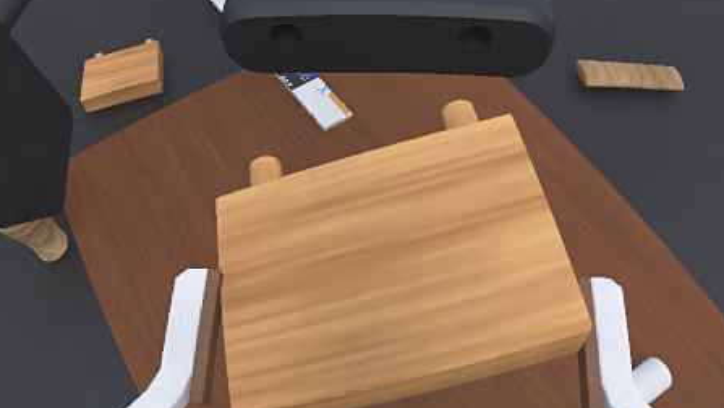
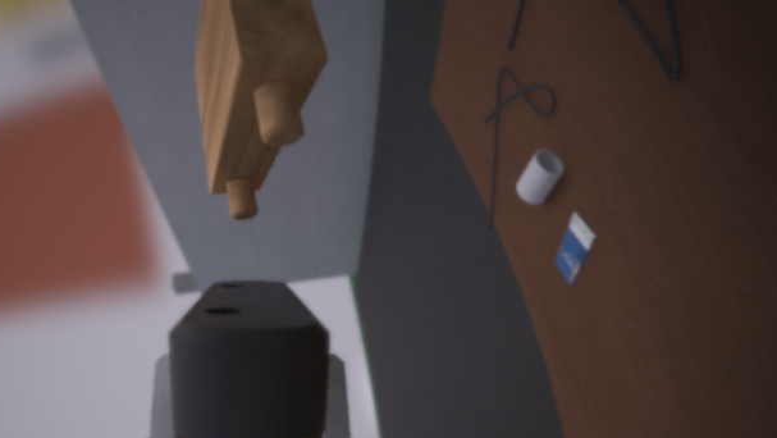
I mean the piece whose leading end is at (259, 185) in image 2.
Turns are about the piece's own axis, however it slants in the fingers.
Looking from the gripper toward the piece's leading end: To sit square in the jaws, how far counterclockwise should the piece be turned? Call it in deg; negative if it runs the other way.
-11.0
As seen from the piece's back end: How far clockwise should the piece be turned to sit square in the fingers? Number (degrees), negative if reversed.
11.0
